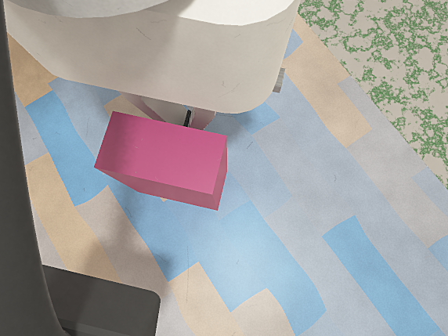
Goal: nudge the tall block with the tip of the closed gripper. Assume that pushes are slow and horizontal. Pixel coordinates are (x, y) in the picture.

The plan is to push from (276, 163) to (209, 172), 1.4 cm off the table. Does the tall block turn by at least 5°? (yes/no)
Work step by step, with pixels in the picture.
In the picture, it goes mostly left.
The center of mass is at (174, 169). Projected to the push's height, it's at (180, 177).
The push's line passes through the center of mass.
Pushing left, through the center of mass, slides it with almost no turn.
Answer: no
